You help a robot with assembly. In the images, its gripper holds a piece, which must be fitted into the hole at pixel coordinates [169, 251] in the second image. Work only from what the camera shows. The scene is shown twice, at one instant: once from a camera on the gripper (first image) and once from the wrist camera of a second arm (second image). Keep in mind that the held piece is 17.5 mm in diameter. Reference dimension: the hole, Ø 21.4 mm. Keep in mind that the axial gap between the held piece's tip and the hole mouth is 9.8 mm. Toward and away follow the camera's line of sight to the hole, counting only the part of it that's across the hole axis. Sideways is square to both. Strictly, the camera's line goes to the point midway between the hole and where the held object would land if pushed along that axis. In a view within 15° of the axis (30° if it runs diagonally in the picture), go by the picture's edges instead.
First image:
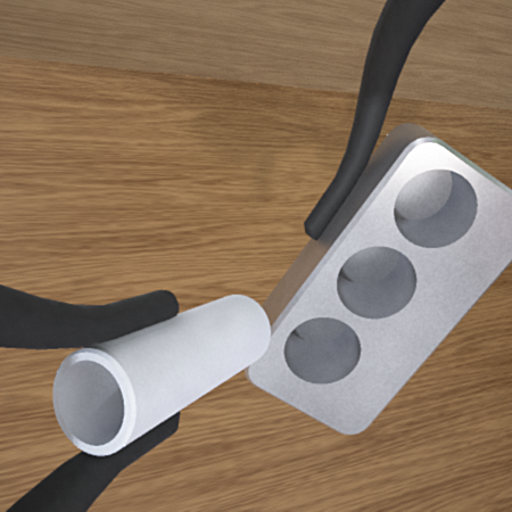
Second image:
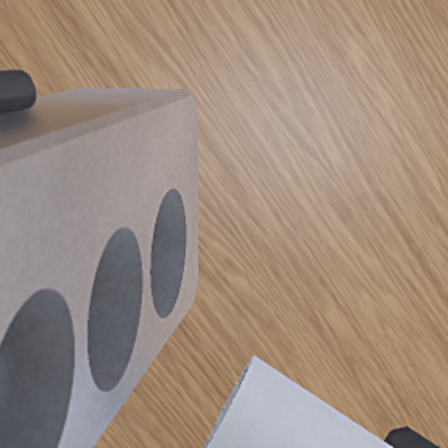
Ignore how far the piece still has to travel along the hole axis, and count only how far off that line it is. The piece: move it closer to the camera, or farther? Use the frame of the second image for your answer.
Closer

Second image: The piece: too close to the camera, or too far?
Too far

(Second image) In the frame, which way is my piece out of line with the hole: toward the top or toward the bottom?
bottom

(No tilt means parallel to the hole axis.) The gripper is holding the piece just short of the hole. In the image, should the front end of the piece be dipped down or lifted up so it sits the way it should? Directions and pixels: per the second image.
down

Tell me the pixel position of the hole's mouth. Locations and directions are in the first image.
(322, 351)

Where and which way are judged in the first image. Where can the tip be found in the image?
(239, 329)

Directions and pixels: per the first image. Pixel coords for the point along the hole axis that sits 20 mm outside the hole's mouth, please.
(328, 399)

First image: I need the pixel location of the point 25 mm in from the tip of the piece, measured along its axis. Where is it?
(182, 357)

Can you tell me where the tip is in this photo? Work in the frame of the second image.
(228, 403)

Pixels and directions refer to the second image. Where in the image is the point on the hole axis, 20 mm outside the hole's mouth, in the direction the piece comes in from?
(285, 260)

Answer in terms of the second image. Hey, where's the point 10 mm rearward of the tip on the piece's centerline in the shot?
(279, 438)

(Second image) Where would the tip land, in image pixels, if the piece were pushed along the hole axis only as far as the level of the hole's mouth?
(173, 396)

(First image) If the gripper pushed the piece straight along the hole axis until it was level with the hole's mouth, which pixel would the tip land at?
(241, 309)
